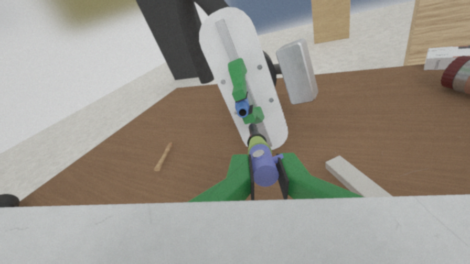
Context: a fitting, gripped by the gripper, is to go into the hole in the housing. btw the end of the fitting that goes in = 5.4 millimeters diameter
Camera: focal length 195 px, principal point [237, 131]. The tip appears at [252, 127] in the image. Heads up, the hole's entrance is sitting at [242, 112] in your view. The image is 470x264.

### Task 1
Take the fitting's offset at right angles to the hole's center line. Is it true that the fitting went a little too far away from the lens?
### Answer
Yes

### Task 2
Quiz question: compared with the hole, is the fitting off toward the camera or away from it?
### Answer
Away from it

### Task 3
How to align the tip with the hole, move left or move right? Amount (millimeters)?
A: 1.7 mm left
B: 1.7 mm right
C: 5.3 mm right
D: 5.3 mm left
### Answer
D

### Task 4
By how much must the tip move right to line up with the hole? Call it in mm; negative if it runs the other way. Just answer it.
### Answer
-5.3

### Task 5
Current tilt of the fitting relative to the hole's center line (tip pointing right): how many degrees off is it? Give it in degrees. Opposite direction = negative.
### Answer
-1.4

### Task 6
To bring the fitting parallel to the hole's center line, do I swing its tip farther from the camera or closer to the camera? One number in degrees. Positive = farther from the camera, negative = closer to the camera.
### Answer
-1.3

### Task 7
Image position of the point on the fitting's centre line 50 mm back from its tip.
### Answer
[265, 173]

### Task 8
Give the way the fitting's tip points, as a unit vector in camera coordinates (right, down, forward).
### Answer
[-0.02, -0.39, 0.92]

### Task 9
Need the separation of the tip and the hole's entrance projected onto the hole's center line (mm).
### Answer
20.8 mm

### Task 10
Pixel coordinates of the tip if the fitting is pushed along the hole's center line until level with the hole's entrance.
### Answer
[250, 116]
